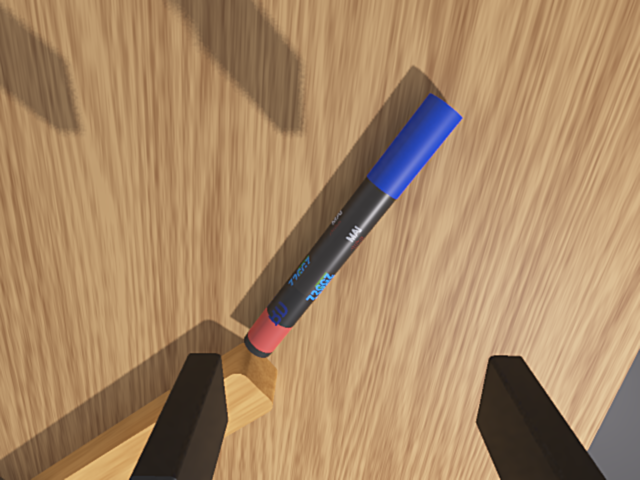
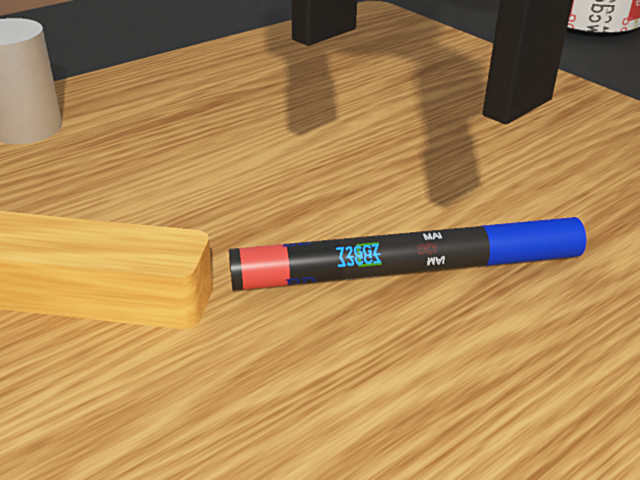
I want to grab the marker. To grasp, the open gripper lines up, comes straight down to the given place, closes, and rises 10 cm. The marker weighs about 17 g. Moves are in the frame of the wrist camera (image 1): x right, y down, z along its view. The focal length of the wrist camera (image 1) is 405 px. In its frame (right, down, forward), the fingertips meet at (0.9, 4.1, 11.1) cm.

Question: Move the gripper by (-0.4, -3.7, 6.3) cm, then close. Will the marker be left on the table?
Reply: Yes
